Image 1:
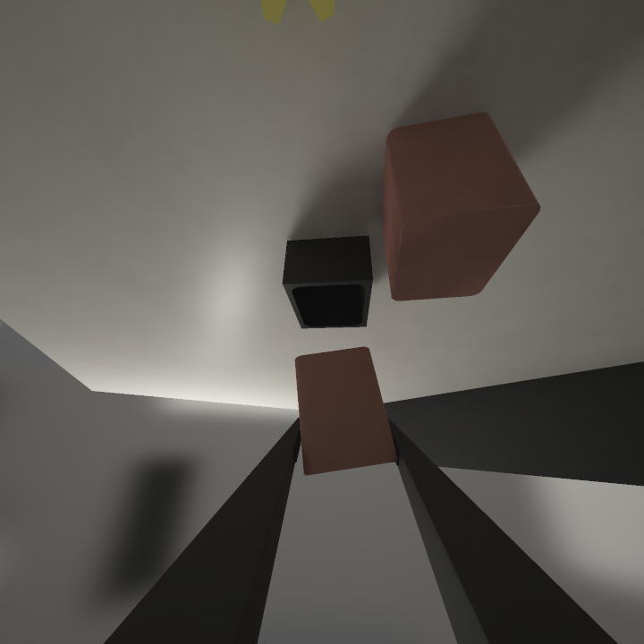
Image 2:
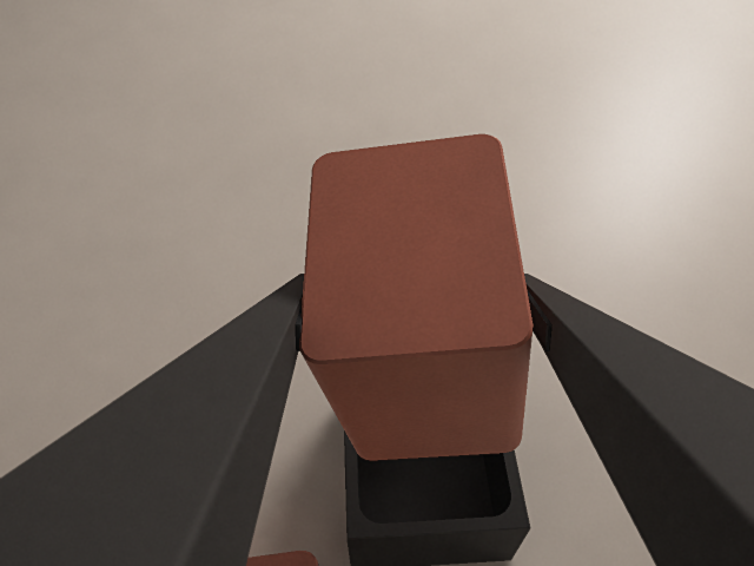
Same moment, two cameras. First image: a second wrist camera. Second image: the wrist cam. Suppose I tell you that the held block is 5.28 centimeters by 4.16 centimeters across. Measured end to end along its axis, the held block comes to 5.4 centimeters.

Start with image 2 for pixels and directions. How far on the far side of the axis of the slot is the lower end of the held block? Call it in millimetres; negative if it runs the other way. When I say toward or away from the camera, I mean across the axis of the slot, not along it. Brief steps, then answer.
Image 2: leading end at (431, 360), slot at (427, 429)
Image 1: leading end at (332, 367), slot at (330, 308)
Let g be the gap along the axis, d the offset away from image 2's camera, and s the offset to the right in image 2
s ≈ -1.2 mm
In image 2 it looks 18.1 mm out along the axis: 0.43 g + 0.9 d + 0.01 s = 18.1
In image 1 it looks 37.1 mm out along the axis: 0.87 g + 0.48 d - 0.08 s = 37.1
Solving: g = 42.7 mm, d = -0.3 mm
Answer: -0.3
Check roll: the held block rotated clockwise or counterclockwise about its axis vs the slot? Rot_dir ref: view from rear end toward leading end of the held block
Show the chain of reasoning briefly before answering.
Across its leading end, its midline runs from (357, 366) to (508, 354)
Matched to the slot, that would run from (357, 370) to (507, 350)
So it's rolled about 3° clockwise
Answer: Clockwise
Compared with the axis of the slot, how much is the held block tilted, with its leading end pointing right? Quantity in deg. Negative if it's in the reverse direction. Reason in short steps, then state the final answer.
Leading end at (431, 360)
50 mm back along its center line: (411, 249)
If it were straight, that would be at (448, 231)
The difference has a component of 34.0 px left
At about 4.92 px/mm, that's 34.0 / 4.92 = 6.9 mm
Its rear end leans asin(6.9 / 50) = 8° that way, so its leading end points right
Answer: 8
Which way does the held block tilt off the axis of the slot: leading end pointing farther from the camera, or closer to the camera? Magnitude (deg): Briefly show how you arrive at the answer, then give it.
Leading end at (431, 360)
50 mm back along its center line: (411, 249)
If it were straight, that would be at (448, 231)
The difference has a component of 19.0 px closer to the camera
At about 3.61 px/mm, that's 19.0 / 3.61 = 5.3 mm
Its rear end leans asin(5.3 / 50) = 6° that way, so its leading end points farther from the camera
Answer: 6 deg farther
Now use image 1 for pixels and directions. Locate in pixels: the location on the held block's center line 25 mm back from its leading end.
(339, 409)
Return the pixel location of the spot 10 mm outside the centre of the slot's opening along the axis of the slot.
(330, 321)
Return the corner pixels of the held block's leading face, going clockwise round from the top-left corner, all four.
(294, 356), (369, 345), (360, 376), (304, 384)
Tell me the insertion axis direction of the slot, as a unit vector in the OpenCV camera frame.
[0.02, -0.89, 0.45]
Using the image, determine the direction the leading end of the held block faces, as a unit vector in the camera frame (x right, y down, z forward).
[-0.13, -0.84, 0.52]
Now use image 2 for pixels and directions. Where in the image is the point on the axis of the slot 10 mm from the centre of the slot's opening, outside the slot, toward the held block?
(429, 415)
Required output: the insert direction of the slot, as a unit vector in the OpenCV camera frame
[0.00, 0.63, 0.78]
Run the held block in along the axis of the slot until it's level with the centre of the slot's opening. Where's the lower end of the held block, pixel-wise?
(423, 430)
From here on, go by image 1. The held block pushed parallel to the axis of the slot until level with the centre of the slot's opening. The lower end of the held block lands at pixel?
(332, 308)
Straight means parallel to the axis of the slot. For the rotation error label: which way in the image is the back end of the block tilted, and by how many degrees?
Right, 9°
